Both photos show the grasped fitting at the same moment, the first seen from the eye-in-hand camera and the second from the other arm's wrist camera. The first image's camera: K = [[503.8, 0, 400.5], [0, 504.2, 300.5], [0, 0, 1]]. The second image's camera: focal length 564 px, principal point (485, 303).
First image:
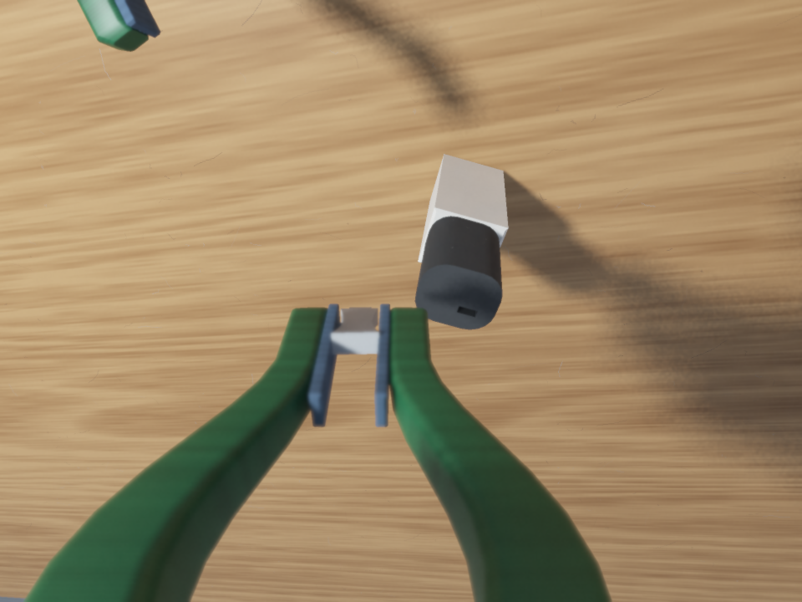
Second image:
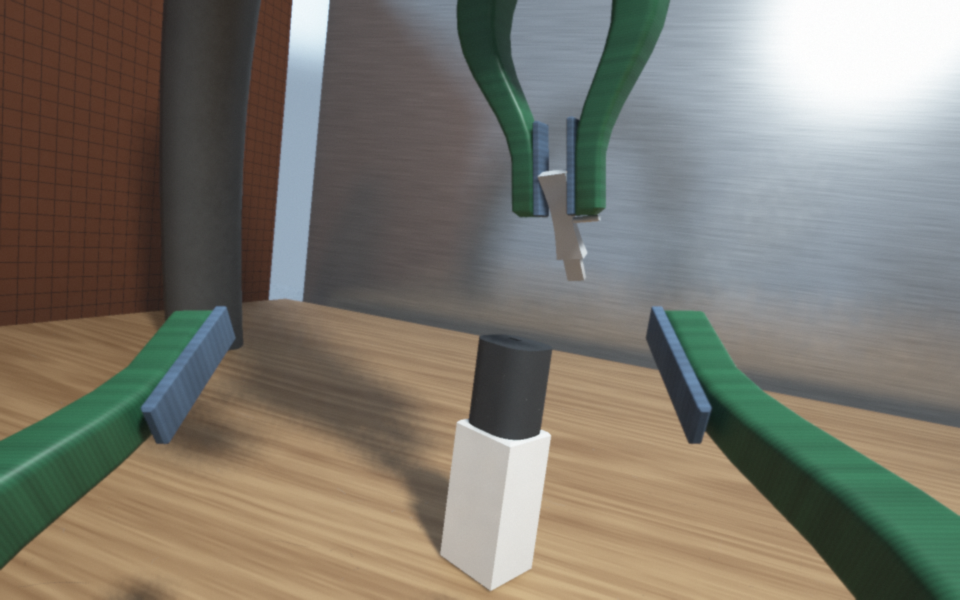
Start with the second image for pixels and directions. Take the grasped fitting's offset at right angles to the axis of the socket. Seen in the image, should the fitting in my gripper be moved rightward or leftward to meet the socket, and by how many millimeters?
Leftward, 19 mm
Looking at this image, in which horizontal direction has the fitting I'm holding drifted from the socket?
To the right.
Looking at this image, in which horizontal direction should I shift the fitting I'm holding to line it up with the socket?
To the left.
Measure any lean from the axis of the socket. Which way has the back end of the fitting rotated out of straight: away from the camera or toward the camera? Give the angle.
Toward the camera, 22.0°
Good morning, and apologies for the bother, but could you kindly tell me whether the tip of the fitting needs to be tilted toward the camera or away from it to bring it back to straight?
Toward
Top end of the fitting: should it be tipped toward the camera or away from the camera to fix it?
away
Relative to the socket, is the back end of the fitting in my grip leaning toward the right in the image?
No
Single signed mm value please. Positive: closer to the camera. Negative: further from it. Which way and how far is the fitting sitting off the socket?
28
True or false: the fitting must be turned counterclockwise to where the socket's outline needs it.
False
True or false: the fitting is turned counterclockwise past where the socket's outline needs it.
True
